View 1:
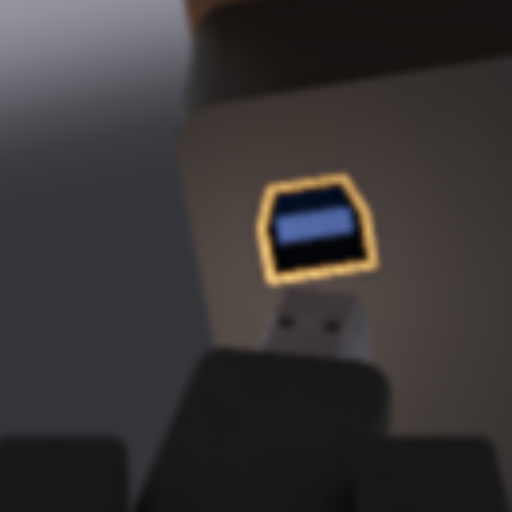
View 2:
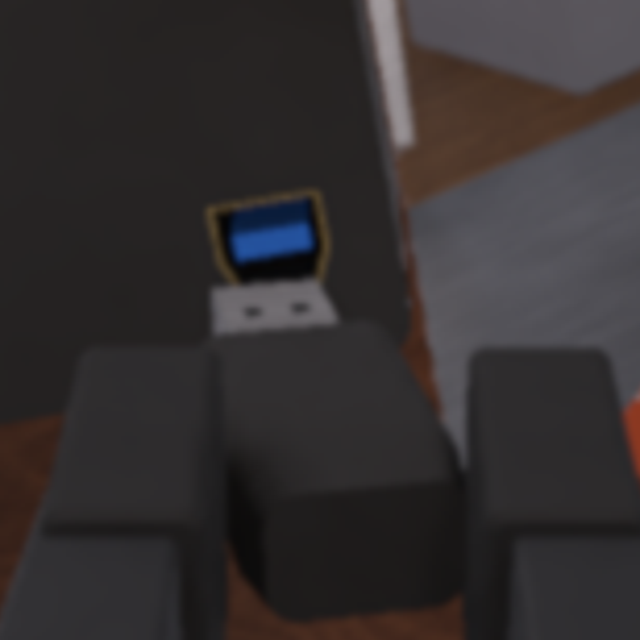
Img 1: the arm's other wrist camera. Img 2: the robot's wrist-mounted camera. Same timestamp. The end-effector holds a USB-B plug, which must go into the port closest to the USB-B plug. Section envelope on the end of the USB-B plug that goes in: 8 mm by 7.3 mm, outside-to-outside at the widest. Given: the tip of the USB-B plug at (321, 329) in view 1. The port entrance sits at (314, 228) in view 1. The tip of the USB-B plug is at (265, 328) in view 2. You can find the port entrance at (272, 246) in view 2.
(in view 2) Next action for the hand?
Swing the USB-B plug's back end 10 deg left and 5 deg away from the camera, pivoting on its tip. Turn it 10 deg counterclockwise, as seen from its back end. Shift the USB-B plug 1.4 mm away from the camera. Then push it straight in.
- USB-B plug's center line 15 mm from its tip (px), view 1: (286, 429)
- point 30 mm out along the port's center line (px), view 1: (319, 379)
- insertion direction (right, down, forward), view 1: [0.02, -0.40, 0.92]
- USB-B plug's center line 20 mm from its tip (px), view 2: (314, 435)
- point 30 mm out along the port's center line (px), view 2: (268, 421)
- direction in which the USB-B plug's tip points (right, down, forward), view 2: [-0.20, -0.31, 0.93]
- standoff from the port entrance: 18.1 mm
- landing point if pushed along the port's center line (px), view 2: (267, 230)
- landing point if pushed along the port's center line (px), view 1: (318, 243)
